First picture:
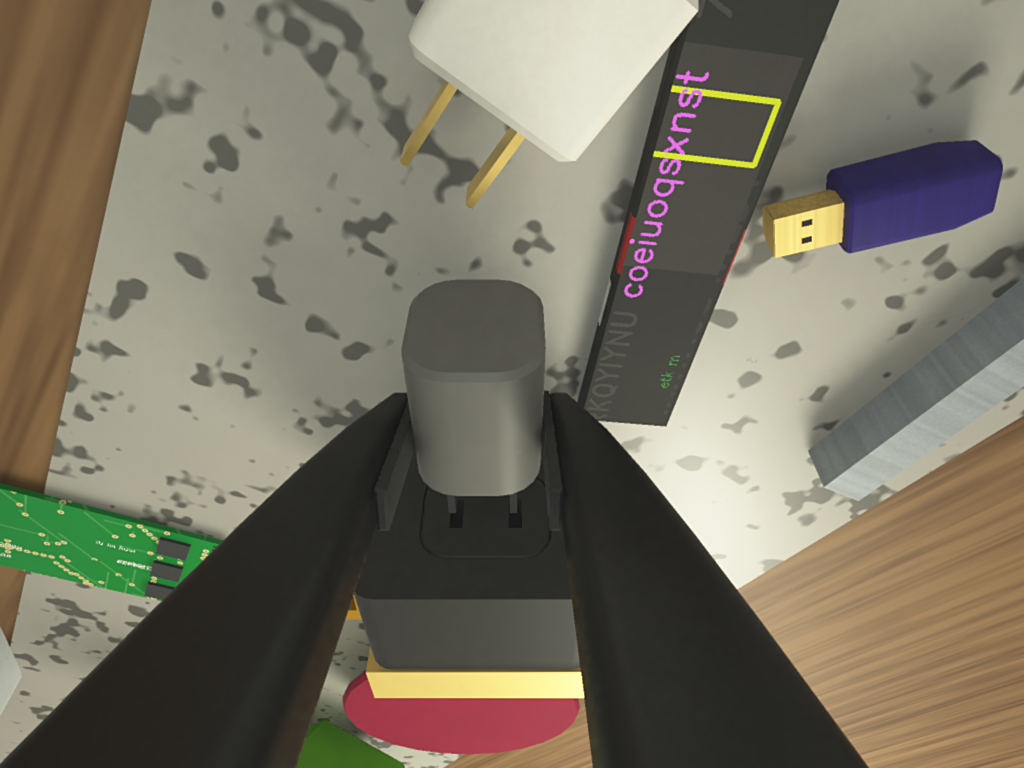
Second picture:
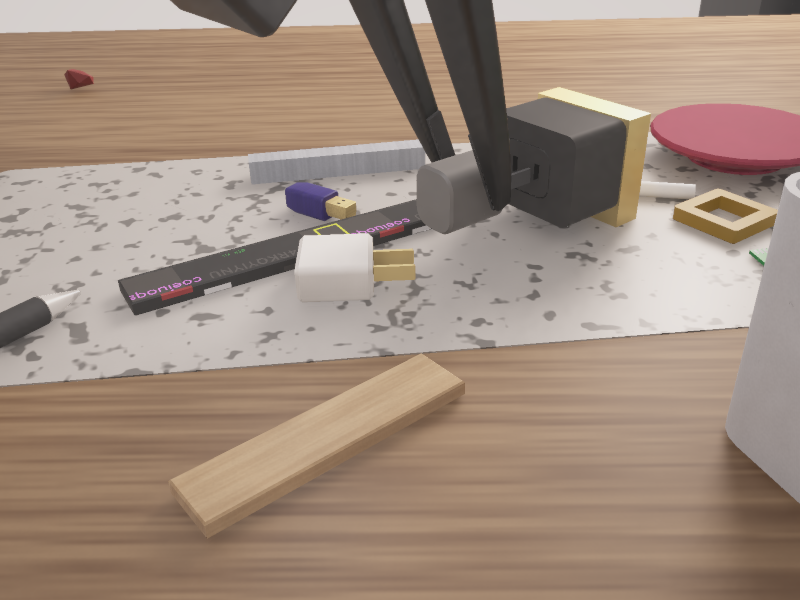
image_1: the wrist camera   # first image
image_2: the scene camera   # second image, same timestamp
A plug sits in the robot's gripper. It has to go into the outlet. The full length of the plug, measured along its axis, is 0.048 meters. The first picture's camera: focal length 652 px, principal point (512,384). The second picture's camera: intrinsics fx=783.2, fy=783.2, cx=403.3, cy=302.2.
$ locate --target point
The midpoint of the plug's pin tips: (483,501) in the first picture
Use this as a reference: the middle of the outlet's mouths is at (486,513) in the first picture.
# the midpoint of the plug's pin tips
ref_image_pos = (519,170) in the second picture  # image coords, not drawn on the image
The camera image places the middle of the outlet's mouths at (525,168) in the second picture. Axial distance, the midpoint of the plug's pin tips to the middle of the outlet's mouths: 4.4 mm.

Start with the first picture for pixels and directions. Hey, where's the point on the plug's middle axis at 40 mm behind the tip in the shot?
(476,359)
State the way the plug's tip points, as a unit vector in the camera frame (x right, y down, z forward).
[0.00, 0.73, 0.68]
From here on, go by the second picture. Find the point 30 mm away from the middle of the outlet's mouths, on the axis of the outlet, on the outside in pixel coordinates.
(473,186)
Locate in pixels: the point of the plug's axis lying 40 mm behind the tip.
(447,195)
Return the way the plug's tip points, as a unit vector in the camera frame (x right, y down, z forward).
[0.79, -0.34, 0.51]
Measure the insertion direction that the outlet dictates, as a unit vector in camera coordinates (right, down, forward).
[0.79, -0.34, 0.51]
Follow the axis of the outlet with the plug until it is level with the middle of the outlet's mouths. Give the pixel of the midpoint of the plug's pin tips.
(526,168)
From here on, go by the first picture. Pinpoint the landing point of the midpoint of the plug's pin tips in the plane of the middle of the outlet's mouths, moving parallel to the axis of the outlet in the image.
(484,514)
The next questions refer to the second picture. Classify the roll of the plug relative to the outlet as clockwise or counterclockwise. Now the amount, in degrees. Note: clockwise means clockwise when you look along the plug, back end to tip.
0°
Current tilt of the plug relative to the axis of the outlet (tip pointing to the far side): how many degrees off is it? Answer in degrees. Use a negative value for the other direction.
0
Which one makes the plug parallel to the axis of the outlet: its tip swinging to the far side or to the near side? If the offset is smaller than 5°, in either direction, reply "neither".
neither
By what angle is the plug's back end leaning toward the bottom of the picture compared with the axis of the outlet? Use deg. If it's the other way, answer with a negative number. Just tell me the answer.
0
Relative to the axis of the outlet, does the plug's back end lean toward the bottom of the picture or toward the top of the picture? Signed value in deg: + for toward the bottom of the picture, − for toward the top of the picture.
0
